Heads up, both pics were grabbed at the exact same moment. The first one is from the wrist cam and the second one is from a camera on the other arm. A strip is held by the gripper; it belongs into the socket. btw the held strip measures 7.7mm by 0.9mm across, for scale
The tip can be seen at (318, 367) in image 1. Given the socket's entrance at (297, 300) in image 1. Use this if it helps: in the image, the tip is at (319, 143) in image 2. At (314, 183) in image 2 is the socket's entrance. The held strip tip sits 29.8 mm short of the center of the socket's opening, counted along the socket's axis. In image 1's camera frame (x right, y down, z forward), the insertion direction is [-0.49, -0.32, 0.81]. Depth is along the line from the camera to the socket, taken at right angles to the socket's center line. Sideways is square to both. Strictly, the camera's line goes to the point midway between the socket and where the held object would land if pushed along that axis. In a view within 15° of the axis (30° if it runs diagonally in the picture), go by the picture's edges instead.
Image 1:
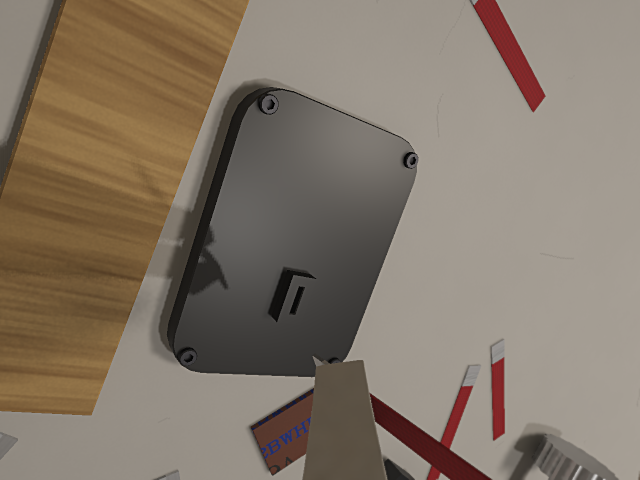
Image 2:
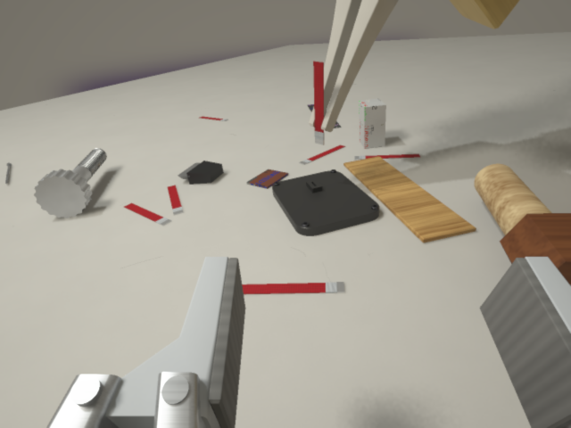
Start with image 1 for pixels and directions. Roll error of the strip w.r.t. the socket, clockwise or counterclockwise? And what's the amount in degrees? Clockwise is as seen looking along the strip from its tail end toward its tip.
37° counterclockwise

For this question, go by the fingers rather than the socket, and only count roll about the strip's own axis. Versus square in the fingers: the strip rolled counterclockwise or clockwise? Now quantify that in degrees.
8° counterclockwise

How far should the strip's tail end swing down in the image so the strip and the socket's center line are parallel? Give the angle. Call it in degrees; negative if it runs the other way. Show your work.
Tip at (318, 367)
30 mm back along its center line: (404, 431)
If it were straight, that would be at (396, 452)
The difference has a component of 20.6 px up in the image
At about 5.47 px/mm, that's 20.6 / 5.47 = 3.8 mm
Its tail end leans asin(3.8 / 30) = 7° that way, so its tip points down in the image
Answer: 7

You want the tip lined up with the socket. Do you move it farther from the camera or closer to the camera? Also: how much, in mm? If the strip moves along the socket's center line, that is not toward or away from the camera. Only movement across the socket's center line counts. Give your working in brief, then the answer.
Image 1: tip at (318, 367), socket at (297, 300)
Image 2: tip at (319, 143), socket at (314, 183)
Let g be the gap along the axis, d the offset away from image 1's camera, and s the offset downward in image 1
s ≈ 8.3 mm
In image 1 it looks 14.3 mm out along the axis: 0.61 g + 0.79 d - 0.04 s = 14.3
In image 2 it looks 30.0 mm out along the axis: 0.9 g + 0.09 d + 0.42 s = 30.0
Solving: g = 29.9 mm, d = -4.6 mm
Answer: 4.6 mm farther

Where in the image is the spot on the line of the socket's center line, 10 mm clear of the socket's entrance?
(313, 315)

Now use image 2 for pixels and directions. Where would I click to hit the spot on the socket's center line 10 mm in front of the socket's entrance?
(313, 172)

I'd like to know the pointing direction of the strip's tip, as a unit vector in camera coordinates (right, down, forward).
[0.07, 0.79, 0.61]

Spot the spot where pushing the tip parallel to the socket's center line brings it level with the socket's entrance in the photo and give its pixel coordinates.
(321, 179)

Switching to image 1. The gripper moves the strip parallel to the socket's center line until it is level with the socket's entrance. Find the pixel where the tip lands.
(267, 312)

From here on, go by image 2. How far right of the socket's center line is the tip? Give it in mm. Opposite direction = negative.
6.2

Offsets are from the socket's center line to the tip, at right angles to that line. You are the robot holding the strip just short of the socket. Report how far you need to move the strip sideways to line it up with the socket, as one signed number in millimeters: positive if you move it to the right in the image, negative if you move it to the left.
-6.2 mm
